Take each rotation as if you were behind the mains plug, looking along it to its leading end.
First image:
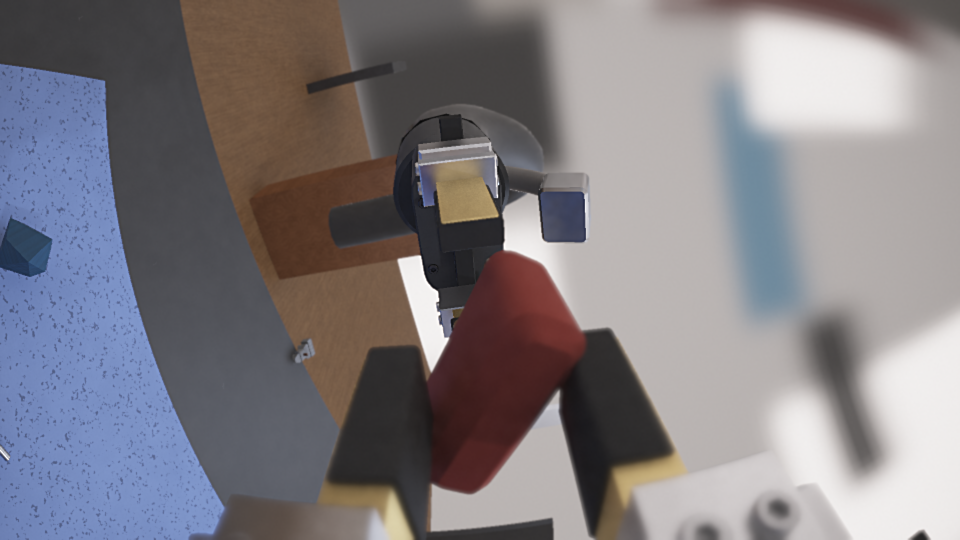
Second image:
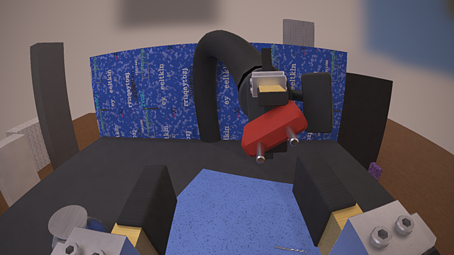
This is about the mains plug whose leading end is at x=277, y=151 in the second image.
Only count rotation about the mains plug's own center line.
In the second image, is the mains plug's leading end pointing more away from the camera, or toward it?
Toward
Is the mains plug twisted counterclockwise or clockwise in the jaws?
Clockwise
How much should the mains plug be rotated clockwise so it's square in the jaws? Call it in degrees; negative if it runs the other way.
-30
